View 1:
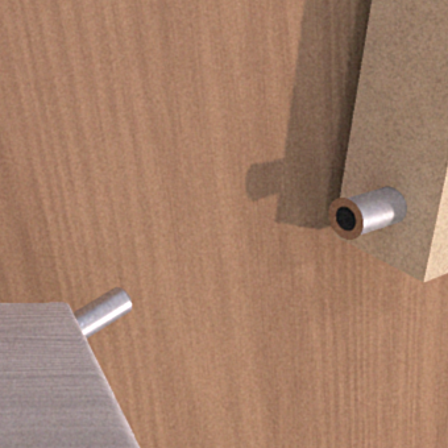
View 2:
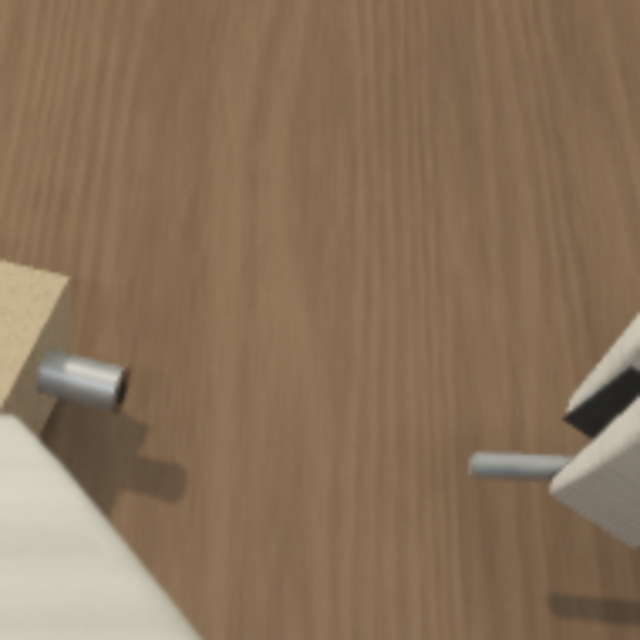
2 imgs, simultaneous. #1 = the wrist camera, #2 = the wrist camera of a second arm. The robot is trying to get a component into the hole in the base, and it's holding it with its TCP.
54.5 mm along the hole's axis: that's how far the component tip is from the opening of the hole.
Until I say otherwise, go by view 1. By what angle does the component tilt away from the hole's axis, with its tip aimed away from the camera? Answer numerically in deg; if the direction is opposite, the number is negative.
-6.6
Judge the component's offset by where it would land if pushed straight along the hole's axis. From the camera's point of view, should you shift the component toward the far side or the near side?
The far side
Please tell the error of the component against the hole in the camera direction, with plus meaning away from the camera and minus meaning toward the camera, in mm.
-5.9 mm
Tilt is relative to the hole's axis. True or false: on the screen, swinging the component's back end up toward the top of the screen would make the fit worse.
False
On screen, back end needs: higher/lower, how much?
Higher, 12.4°
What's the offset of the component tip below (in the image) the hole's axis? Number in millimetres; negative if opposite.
1.5
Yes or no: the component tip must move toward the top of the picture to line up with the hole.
Yes
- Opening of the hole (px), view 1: [345, 218]
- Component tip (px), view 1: [125, 297]
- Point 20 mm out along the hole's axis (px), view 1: [268, 242]
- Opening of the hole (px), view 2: [122, 390]
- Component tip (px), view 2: [471, 465]
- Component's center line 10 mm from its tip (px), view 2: [541, 468]
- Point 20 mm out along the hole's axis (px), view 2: [245, 421]
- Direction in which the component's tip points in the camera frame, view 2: [-0.99, -0.03, 0.14]
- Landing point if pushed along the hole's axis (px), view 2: [117, 376]
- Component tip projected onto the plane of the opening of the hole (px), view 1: [373, 218]
